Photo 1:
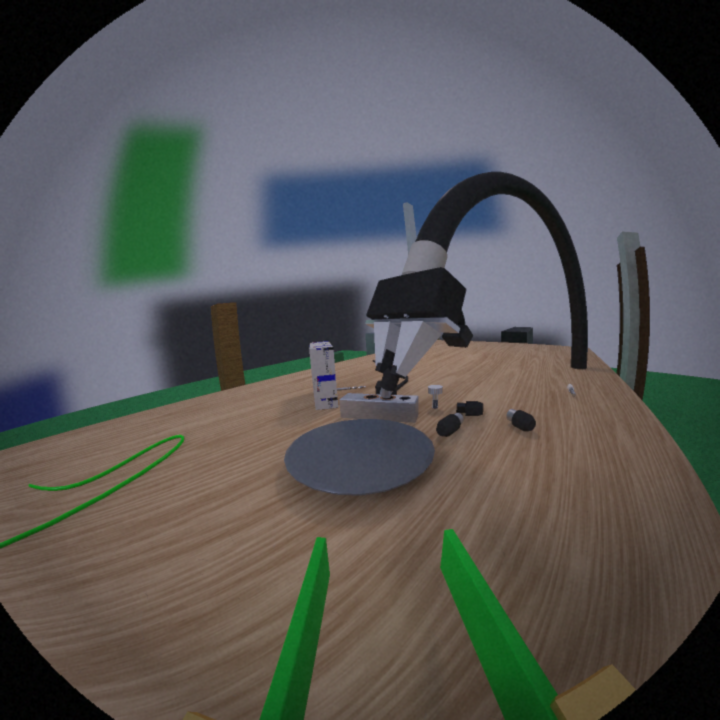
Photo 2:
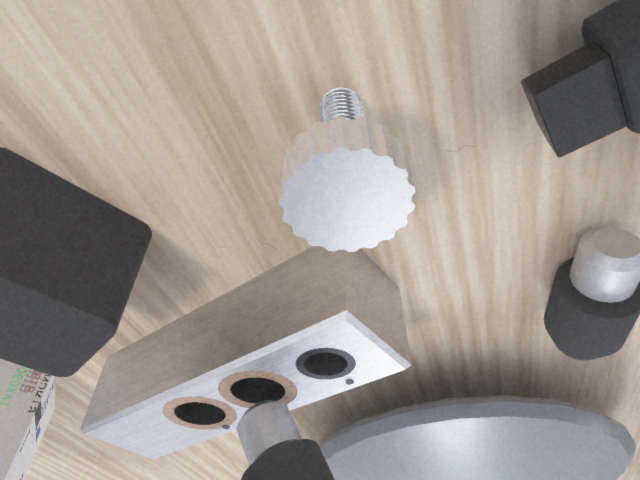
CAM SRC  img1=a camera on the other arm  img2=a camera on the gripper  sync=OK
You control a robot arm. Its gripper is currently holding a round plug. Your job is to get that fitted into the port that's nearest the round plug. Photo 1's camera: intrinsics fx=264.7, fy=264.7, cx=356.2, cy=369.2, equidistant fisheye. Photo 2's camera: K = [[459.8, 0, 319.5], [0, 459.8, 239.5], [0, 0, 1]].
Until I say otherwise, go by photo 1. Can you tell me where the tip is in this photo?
x=384, y=396
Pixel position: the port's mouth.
x=387, y=397
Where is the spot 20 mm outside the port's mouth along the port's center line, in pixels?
x=387, y=381
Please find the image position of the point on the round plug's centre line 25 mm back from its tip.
x=390, y=378
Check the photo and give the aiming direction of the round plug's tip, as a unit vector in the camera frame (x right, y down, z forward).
[-0.21, 0.84, 0.50]
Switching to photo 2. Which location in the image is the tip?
x=260, y=412
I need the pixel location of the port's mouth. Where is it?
x=257, y=391
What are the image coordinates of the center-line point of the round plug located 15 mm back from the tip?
x=282, y=469
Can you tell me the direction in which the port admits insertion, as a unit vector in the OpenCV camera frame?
[0.00, -0.70, 0.71]
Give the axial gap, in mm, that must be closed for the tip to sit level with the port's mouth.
3.0 mm
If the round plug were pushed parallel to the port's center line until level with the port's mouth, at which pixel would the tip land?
x=261, y=400
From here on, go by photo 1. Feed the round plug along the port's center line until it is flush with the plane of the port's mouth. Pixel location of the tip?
x=384, y=398
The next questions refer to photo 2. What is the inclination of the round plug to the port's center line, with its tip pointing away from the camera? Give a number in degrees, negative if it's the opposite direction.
7
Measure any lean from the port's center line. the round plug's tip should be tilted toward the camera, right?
yes
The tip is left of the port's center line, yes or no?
No
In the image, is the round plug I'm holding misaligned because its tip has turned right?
No
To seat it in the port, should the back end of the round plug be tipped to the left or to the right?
left
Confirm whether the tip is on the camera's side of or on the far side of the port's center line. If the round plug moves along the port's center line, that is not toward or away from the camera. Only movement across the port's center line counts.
Far side
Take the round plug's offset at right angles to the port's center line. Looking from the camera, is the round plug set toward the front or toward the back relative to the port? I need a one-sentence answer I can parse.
It is set toward the back.
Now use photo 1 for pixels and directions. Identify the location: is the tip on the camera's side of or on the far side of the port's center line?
Camera's side
